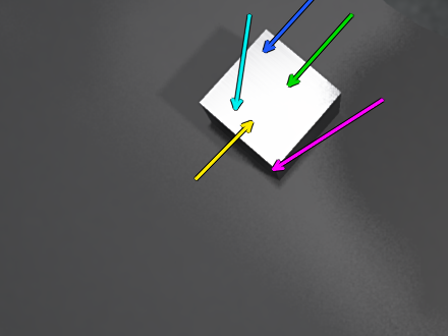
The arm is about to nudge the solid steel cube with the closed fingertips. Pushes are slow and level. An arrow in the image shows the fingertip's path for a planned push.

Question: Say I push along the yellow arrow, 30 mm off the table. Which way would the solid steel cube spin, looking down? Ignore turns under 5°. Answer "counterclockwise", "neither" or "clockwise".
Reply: neither
